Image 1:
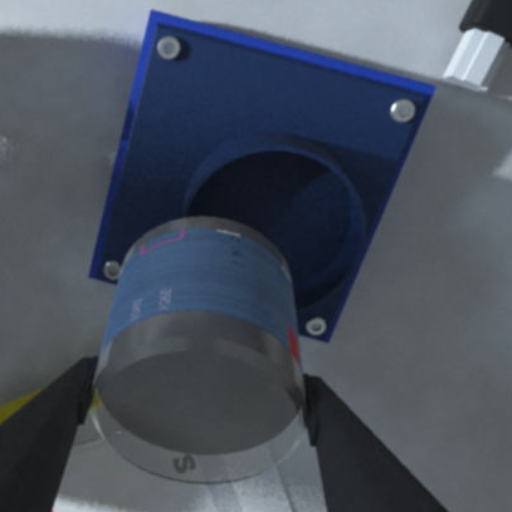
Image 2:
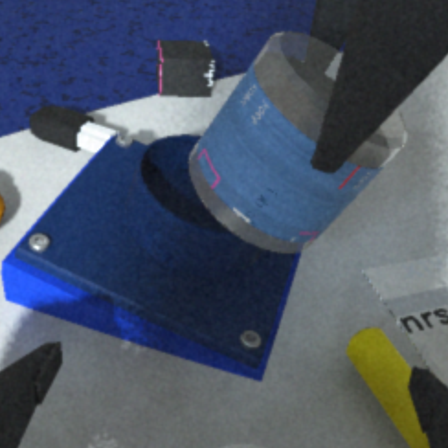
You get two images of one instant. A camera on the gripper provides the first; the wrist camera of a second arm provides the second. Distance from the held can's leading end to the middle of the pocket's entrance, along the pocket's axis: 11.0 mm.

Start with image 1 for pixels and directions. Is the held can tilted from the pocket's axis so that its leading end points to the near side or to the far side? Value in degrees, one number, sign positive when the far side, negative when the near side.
-13
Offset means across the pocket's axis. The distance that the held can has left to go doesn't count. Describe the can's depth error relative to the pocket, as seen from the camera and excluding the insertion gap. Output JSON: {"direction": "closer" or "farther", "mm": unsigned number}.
{"direction": "farther", "mm": 8.8}
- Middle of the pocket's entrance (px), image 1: (271, 236)
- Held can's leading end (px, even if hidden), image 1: (204, 284)
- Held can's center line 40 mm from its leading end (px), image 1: (197, 395)
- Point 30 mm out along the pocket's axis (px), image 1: (280, 281)
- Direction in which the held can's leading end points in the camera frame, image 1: [0.11, -0.56, 0.82]
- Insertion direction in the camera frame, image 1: [0.11, -0.36, 0.93]
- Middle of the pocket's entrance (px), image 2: (211, 180)
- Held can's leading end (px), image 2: (251, 197)
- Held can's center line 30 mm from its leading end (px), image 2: (308, 127)
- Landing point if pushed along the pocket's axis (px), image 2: (240, 222)
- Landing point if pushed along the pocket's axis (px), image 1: (205, 268)
